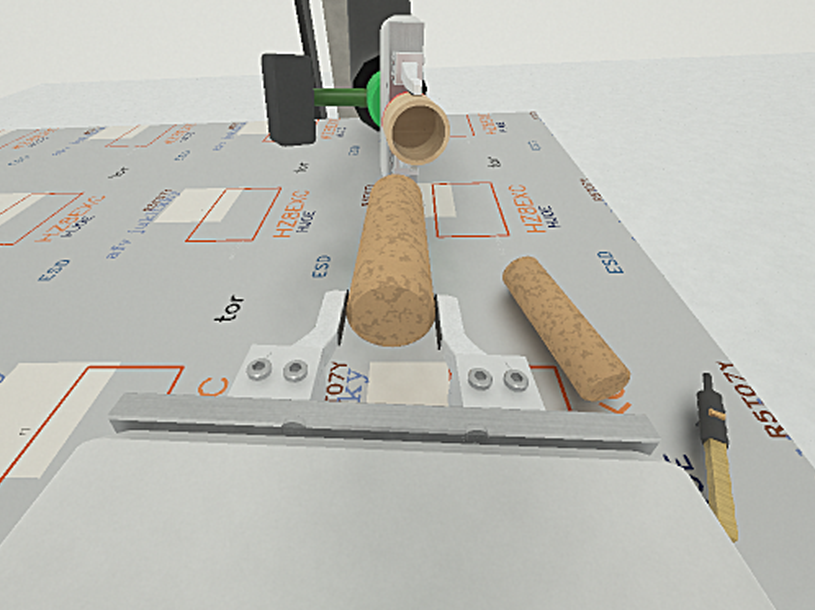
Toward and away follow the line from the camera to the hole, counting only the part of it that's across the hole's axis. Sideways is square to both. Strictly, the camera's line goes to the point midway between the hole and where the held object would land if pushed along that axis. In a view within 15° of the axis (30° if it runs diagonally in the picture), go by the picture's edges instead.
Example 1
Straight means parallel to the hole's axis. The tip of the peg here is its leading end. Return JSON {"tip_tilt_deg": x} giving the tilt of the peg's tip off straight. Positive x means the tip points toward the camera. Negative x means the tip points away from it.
{"tip_tilt_deg": -3}
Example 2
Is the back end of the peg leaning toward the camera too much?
Yes
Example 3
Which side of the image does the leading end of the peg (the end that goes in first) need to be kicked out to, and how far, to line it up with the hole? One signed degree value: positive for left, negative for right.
7°
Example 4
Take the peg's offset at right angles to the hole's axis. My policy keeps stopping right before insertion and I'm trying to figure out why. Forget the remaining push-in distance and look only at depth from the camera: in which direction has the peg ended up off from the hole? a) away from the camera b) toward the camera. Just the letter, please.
a
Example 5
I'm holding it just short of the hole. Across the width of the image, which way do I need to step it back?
To the right.
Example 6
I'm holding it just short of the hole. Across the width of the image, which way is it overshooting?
To the left.
